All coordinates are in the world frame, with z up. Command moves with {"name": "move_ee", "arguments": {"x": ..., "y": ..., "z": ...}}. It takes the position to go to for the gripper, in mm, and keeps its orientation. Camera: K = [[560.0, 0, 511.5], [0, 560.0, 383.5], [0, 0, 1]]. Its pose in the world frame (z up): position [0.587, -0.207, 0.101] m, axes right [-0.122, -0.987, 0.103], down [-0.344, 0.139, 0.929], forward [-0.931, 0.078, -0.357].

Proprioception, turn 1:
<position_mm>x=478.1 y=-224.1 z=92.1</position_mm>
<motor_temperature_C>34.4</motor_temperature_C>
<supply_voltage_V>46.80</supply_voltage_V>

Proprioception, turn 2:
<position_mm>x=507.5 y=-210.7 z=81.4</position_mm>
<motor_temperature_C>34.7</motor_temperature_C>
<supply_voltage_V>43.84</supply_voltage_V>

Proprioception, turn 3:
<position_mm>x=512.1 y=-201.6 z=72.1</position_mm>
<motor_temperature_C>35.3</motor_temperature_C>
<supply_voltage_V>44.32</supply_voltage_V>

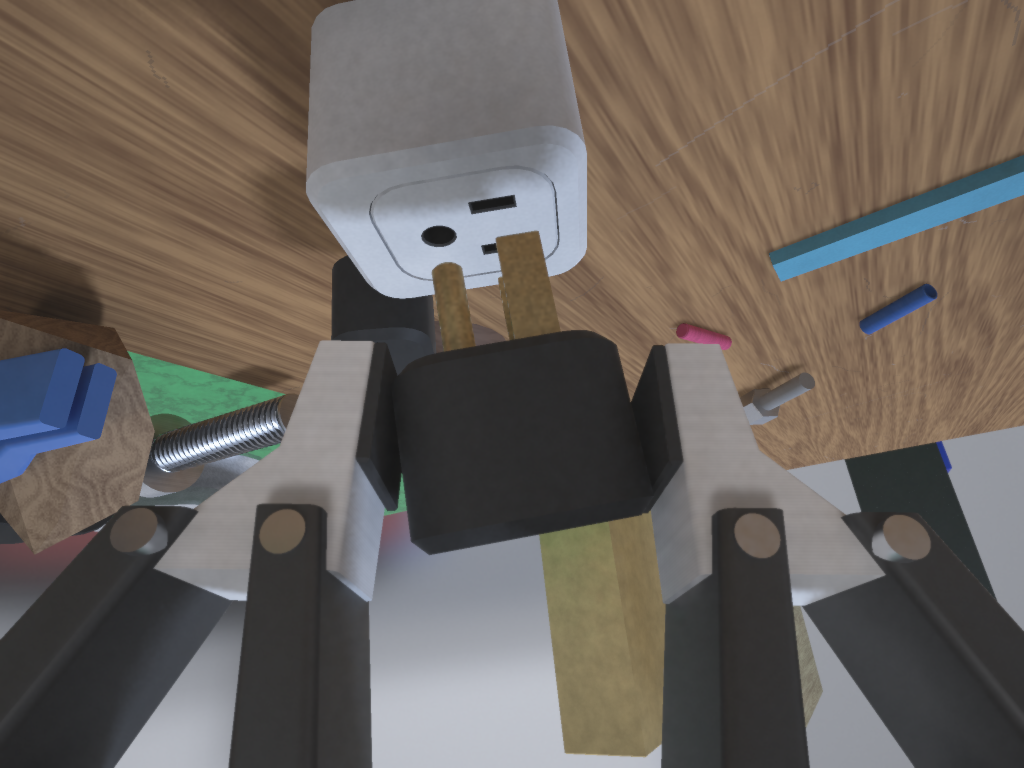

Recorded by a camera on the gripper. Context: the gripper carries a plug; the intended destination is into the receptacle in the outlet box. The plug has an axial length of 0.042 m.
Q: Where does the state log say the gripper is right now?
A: x=512.1 y=-201.6 z=72.1

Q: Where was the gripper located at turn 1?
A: x=478.1 y=-224.1 z=92.1
